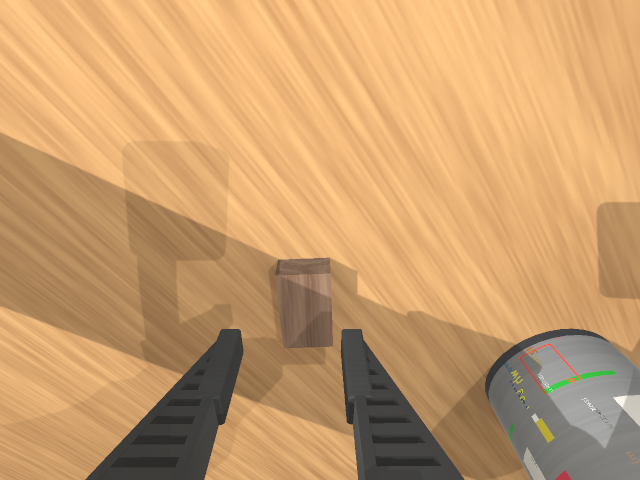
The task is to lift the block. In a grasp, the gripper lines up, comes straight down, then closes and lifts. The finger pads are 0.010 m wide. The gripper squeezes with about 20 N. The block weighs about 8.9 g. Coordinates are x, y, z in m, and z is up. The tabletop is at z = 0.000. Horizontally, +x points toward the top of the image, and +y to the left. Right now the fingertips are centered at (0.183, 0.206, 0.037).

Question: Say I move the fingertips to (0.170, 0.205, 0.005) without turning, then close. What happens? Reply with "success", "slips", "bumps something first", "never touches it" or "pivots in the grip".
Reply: success

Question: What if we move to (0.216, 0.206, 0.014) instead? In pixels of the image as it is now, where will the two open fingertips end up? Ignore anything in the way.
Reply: (245, 240) and (339, 240)
